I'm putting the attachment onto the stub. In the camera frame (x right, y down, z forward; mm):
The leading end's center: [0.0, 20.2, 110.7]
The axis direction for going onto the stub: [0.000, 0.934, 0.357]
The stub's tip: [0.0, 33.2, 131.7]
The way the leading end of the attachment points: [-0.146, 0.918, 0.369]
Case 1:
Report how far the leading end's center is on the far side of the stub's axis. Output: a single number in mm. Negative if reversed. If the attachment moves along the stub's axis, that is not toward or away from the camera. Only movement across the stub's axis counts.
-15.0
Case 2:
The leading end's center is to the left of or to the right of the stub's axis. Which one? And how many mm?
0.0 mm
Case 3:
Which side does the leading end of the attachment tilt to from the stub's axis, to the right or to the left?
Left
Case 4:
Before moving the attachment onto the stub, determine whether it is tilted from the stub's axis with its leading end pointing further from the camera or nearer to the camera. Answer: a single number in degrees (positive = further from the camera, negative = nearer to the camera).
1
